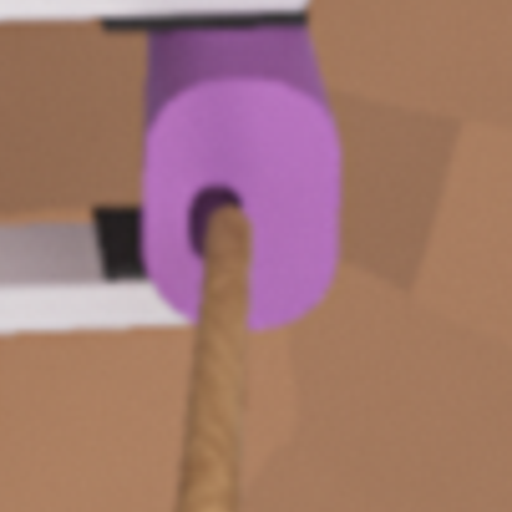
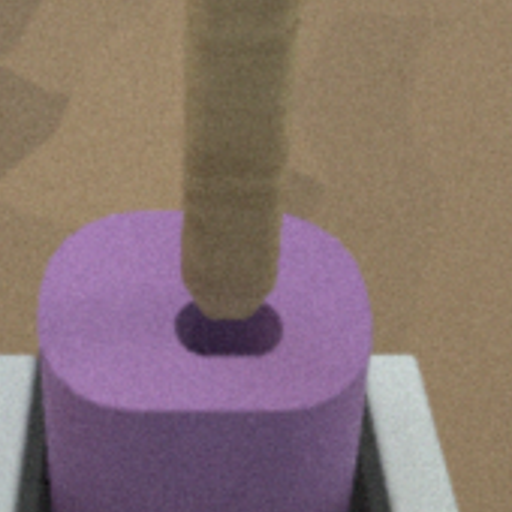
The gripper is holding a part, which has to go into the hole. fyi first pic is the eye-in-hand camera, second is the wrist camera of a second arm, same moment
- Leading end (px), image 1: (231, 227)
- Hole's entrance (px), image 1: (216, 224)
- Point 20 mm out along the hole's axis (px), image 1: (223, 312)
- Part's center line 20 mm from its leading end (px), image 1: (224, 315)
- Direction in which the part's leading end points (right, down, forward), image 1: [0.10, -0.23, 0.97]
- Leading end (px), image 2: (227, 304)
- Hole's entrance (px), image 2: (228, 326)
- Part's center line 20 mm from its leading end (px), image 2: (236, 140)
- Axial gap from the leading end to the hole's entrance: 0.8 mm
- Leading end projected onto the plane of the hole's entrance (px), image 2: (227, 310)
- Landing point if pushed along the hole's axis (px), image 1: (231, 223)
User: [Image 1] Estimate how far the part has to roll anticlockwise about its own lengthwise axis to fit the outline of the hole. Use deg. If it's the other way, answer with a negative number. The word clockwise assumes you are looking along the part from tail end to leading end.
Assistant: 0.0
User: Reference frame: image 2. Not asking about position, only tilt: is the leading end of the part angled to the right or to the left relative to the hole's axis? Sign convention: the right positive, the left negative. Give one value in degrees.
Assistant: -0.4
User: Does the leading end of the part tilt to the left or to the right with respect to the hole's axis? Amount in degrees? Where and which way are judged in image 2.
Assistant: 0.4 deg left
